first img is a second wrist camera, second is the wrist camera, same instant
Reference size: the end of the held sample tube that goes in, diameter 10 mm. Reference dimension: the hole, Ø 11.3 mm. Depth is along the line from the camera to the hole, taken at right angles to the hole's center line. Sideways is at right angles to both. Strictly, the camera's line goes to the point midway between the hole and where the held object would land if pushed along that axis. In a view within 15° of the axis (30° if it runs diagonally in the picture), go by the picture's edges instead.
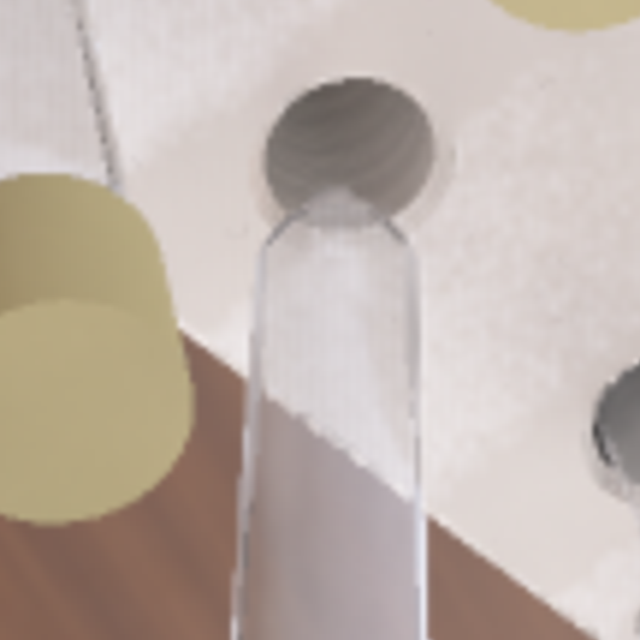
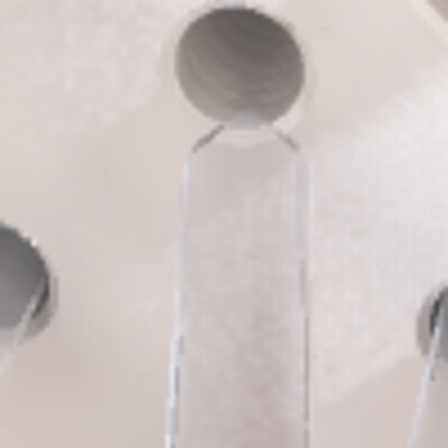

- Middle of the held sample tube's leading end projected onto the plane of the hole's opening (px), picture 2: (260, 88)
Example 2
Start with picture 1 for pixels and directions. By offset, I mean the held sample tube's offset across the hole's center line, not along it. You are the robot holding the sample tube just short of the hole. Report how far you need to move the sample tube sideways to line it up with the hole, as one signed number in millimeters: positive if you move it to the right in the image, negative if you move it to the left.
+1.6 mm
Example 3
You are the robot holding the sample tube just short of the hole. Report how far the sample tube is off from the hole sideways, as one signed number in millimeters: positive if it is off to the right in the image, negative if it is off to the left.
-1.6 mm
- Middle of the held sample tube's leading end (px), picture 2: (246, 123)
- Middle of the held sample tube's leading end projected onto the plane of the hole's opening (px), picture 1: (321, 150)
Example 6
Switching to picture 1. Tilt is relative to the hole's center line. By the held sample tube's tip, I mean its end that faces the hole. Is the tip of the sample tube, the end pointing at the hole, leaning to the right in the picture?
Yes
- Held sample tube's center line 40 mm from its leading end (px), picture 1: (331, 577)
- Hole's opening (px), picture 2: (237, 73)
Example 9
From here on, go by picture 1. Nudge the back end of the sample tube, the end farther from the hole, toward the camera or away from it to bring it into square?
Away from it
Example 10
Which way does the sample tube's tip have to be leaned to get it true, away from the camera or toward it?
Toward
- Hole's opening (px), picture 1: (352, 164)
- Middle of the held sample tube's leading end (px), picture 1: (338, 204)
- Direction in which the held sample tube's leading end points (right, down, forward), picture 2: [0.00, -0.57, 0.82]
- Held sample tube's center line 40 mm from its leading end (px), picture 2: (241, 403)
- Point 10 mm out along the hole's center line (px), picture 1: (379, 247)
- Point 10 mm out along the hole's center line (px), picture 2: (214, 124)
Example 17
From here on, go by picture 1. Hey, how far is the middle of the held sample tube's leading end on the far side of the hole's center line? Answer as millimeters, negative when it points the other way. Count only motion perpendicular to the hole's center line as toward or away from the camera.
-1.7
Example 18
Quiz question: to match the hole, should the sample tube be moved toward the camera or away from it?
Away from it
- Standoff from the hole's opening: 6.7 mm
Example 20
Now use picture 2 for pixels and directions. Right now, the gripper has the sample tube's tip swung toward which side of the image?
Left
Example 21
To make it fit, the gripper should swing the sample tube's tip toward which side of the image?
Right
